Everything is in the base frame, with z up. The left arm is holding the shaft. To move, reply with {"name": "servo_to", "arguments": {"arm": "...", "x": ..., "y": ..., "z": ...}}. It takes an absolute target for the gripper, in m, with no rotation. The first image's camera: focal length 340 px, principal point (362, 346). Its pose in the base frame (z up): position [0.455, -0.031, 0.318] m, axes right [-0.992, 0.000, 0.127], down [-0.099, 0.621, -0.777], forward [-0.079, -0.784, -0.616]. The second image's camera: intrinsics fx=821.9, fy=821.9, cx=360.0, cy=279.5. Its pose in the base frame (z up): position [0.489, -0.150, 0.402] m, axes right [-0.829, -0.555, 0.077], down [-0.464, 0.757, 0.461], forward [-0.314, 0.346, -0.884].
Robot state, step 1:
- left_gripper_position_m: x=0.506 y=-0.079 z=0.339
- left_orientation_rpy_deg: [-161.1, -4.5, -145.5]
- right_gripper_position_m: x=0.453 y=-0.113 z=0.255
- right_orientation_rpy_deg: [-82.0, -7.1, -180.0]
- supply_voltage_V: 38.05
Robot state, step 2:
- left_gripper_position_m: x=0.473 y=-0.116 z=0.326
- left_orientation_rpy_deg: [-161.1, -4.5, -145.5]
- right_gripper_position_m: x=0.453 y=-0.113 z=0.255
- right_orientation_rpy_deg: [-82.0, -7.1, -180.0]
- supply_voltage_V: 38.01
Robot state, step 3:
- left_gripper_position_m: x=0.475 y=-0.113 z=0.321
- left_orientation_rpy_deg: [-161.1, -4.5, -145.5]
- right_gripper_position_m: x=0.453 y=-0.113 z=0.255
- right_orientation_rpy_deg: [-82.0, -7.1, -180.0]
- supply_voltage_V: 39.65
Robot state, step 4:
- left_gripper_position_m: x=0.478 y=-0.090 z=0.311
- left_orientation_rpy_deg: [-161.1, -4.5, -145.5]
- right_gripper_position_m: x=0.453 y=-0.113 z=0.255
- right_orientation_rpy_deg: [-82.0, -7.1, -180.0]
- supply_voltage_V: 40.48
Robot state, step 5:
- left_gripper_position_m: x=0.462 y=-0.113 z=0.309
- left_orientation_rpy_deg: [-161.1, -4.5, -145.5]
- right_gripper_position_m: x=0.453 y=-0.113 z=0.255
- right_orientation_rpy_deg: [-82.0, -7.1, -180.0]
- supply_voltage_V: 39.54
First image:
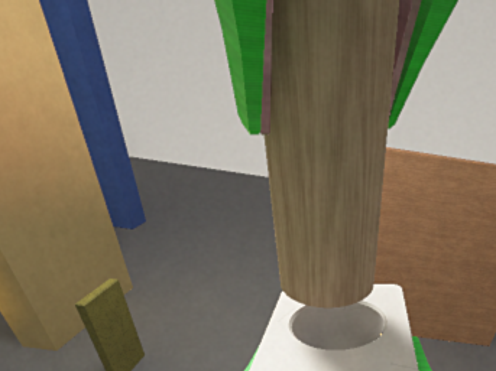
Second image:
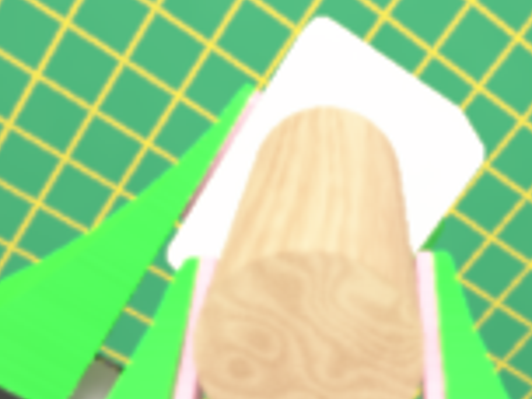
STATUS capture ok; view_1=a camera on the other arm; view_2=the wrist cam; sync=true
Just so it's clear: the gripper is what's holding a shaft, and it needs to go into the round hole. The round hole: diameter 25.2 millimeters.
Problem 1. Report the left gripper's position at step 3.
x=0.475 y=-0.113 z=0.321
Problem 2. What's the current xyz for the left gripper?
x=0.462 y=-0.113 z=0.309
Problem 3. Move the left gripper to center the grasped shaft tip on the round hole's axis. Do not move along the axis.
{"name": "servo_to", "arguments": {"arm": "left", "x": 0.459, "y": -0.108, "z": 0.310}}
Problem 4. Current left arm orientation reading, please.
[-161.1, -4.5, -145.5]
